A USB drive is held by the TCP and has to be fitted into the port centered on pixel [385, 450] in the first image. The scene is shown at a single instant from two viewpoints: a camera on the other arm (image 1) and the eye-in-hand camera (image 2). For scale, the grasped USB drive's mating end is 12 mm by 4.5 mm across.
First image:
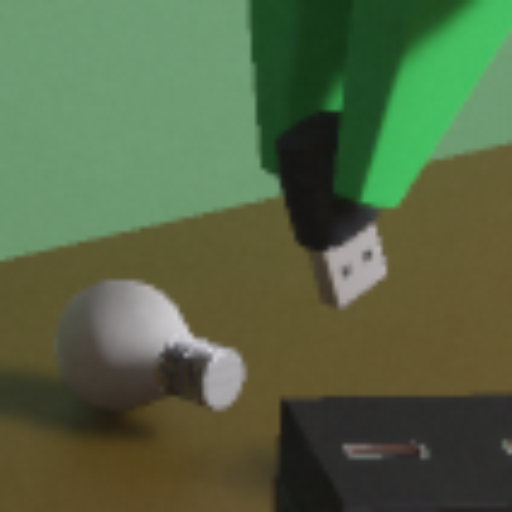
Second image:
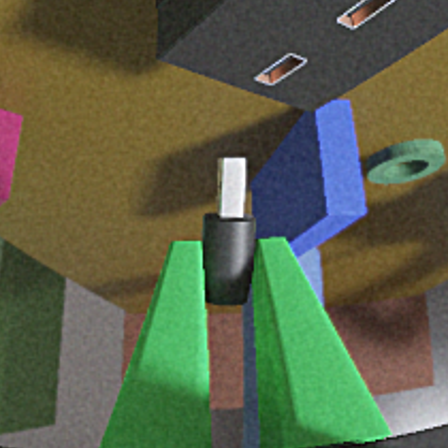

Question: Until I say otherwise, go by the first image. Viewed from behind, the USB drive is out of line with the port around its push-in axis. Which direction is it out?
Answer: Counterclockwise
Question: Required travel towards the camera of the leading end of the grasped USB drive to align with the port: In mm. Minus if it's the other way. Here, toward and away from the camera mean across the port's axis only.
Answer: 12
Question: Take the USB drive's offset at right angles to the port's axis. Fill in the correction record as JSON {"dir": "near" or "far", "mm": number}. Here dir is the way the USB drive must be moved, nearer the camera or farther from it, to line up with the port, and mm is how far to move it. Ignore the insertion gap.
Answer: {"dir": "near", "mm": 12}
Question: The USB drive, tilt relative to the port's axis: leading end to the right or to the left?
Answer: right
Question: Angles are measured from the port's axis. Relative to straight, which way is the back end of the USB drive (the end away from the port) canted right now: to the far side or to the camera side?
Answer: Camera side
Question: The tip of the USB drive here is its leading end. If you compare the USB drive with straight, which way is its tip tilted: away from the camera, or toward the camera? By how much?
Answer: Away from the camera, 15 degrees
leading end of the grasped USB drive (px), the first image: [354, 289]
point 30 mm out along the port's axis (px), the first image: [398, 279]
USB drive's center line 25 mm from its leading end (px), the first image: [319, 157]
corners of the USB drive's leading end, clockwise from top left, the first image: [321, 304], [369, 269], [388, 274], [340, 310]
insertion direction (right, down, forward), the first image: [-0.09, 0.91, 0.39]
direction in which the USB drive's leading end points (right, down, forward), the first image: [0.18, 0.77, 0.61]
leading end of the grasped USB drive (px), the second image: [231, 158]
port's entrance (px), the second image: [280, 70]
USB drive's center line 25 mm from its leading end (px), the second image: [225, 275]
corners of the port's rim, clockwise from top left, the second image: [256, 78], [290, 54], [305, 60], [271, 84]
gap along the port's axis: 24 mm
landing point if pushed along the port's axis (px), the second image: [227, 61]
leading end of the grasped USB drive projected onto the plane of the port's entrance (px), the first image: [346, 423]
